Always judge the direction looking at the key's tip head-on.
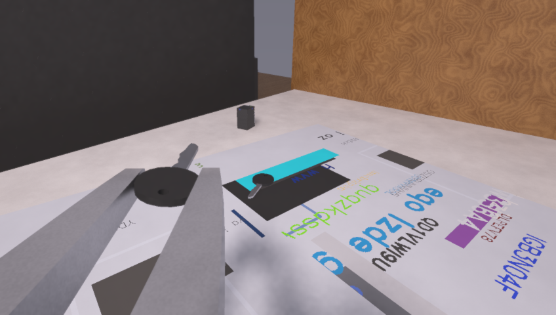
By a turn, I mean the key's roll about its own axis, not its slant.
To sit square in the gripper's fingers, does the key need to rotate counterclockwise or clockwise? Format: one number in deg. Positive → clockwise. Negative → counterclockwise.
10
